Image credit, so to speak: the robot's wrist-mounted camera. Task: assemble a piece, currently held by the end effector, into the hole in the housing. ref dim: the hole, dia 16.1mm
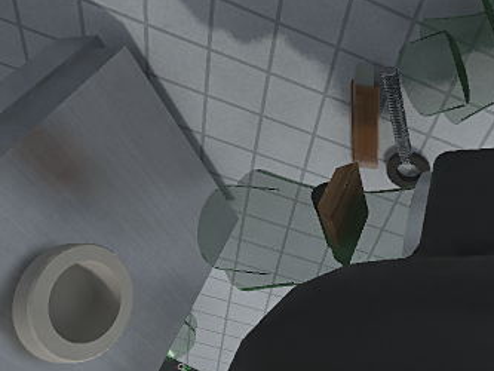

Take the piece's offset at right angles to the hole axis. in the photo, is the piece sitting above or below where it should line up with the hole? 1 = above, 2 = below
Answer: 1

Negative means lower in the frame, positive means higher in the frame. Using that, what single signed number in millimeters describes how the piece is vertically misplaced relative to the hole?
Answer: +13.3 mm

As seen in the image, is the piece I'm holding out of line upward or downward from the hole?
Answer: upward

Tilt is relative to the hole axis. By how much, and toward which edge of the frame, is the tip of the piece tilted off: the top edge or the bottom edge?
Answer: 8° toward the top edge

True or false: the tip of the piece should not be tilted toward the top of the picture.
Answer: True

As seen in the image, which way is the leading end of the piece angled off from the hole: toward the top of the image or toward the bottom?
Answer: top

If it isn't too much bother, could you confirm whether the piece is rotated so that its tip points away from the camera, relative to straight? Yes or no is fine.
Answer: No

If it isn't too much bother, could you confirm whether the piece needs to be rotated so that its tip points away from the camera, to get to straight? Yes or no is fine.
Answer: Yes

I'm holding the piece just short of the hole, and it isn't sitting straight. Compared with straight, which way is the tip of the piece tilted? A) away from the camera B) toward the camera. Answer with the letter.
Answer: B

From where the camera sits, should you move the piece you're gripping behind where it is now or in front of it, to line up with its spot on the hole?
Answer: Behind
